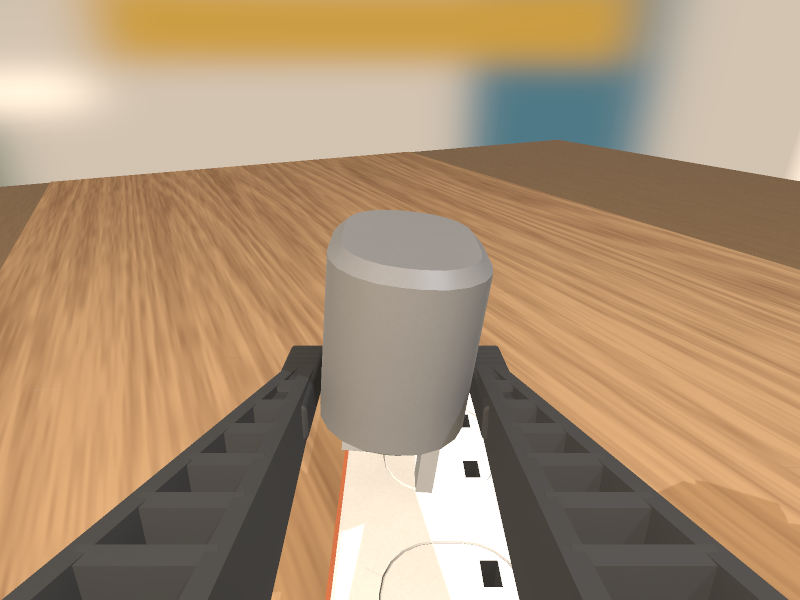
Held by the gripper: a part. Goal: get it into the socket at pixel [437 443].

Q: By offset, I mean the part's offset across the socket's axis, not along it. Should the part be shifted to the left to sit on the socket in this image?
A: No

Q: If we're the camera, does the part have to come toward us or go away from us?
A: away from us

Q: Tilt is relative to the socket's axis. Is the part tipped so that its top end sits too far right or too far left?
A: right

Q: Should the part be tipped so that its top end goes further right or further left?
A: left
